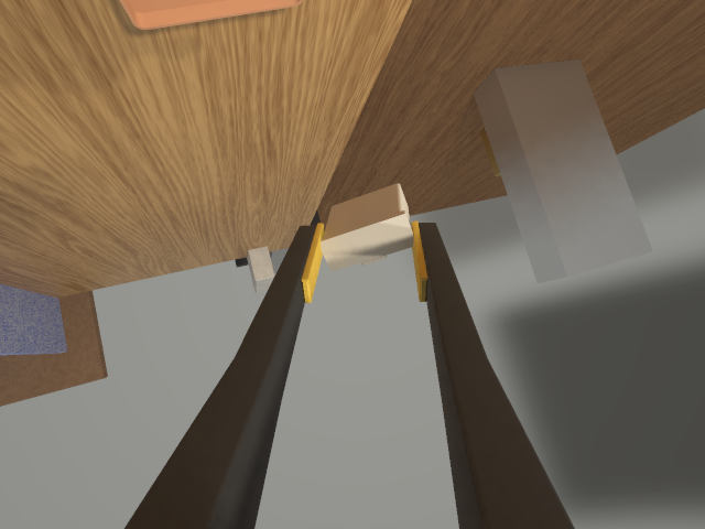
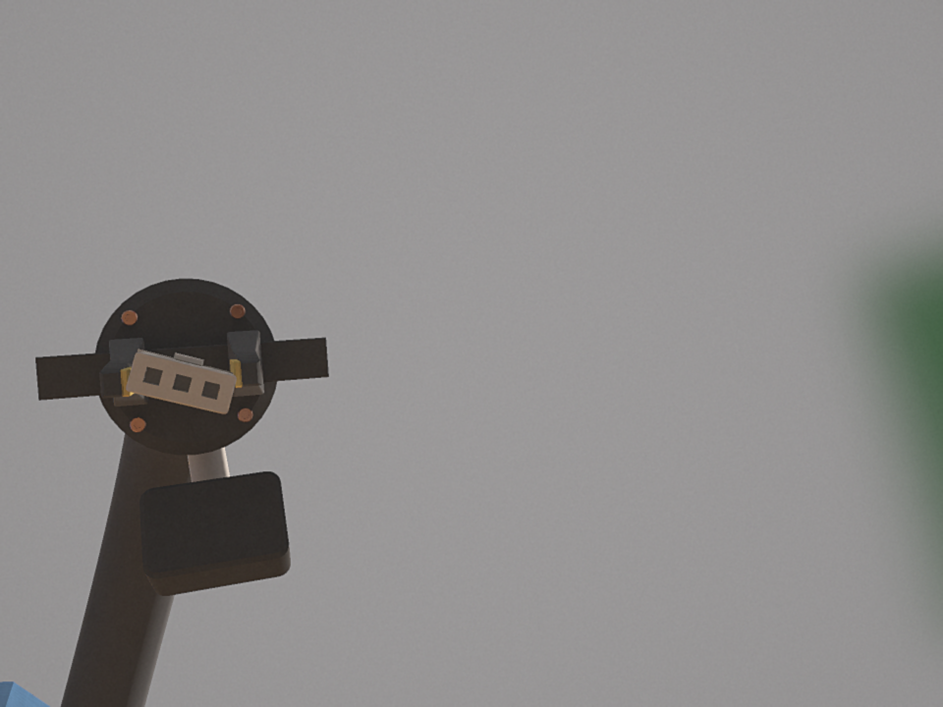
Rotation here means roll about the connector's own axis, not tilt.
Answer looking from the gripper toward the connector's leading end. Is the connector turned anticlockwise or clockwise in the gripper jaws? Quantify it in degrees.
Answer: 19° anticlockwise
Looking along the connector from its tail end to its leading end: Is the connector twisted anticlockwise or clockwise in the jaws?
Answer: anticlockwise
